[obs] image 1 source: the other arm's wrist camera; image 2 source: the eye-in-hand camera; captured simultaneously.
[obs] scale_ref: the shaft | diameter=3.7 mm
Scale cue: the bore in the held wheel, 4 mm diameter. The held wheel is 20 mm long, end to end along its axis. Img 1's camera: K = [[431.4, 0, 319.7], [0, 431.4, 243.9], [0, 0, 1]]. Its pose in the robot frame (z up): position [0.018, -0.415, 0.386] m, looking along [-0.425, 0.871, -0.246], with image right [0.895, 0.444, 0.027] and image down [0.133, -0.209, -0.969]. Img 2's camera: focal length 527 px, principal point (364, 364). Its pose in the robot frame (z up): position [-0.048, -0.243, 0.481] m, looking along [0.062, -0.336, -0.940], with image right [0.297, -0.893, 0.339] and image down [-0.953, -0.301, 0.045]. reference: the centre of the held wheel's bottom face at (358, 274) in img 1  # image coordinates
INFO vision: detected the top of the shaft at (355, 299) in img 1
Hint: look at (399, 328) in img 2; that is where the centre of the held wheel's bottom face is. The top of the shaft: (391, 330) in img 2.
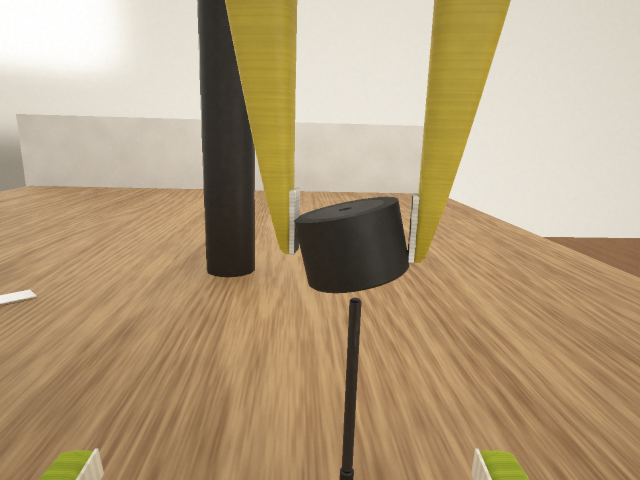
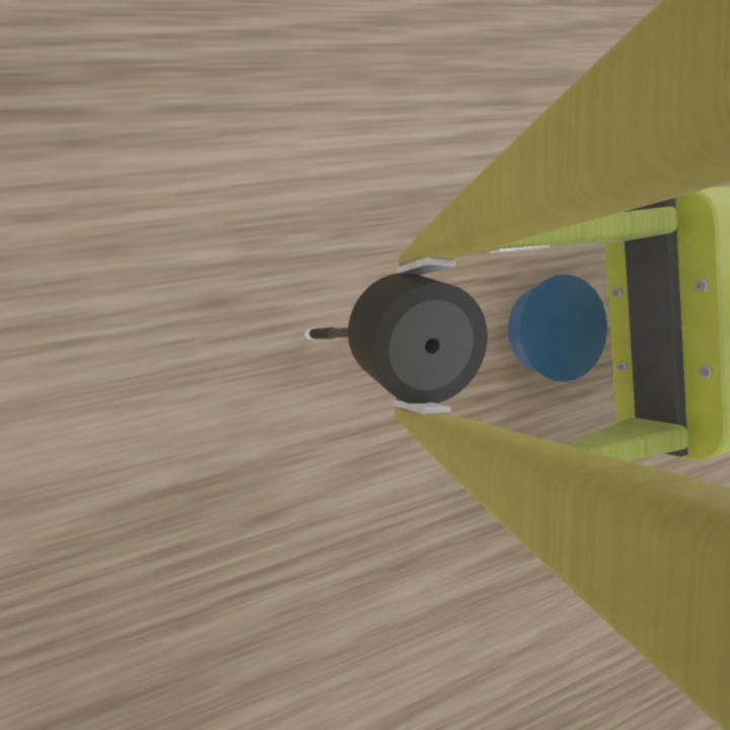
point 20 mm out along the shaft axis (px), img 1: (358, 235)
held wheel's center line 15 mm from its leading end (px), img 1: (349, 227)
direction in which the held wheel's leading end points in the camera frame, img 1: [0.21, 0.95, 0.21]
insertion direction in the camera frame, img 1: [-0.03, 0.97, 0.25]
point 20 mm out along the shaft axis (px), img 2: (421, 329)
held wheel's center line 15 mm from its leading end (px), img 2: (422, 340)
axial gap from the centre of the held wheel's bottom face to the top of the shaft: 7.6 mm
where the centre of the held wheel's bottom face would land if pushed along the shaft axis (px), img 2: (389, 328)
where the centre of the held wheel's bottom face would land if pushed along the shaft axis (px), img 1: (357, 298)
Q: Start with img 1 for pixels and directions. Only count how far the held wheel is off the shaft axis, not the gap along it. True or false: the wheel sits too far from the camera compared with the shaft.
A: True
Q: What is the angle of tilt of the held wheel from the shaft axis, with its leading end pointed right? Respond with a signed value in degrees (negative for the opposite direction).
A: 14
